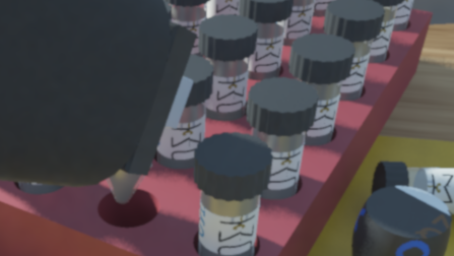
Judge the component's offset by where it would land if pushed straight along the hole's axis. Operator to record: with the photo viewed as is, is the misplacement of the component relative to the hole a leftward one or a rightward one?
Leftward
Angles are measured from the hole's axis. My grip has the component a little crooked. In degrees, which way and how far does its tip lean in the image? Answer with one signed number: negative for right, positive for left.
6.7°
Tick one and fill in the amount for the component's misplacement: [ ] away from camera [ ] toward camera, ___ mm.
Away from camera, 1.5 mm
